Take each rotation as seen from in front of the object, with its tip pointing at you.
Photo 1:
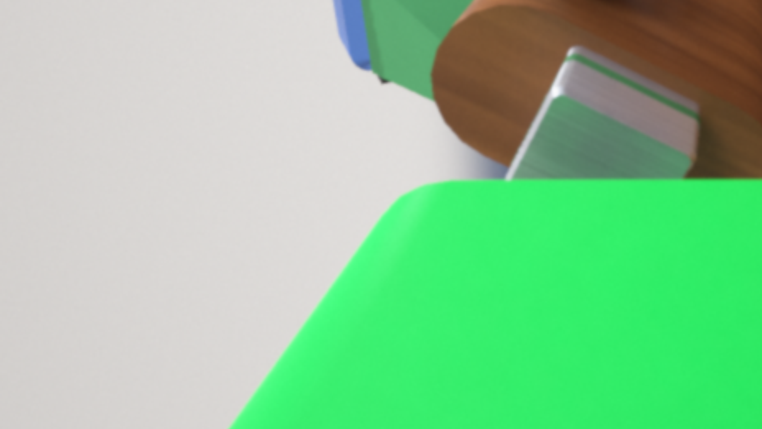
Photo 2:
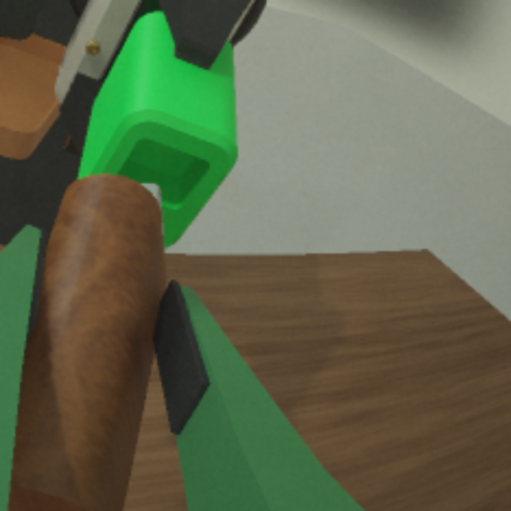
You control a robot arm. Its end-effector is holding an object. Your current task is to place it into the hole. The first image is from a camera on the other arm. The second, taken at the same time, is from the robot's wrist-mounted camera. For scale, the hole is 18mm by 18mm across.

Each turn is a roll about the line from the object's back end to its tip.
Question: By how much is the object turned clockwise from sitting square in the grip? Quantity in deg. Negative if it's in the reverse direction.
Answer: 28
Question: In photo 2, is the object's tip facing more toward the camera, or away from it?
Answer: Away
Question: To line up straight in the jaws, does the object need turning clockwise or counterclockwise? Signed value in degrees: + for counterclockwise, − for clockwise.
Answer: 28
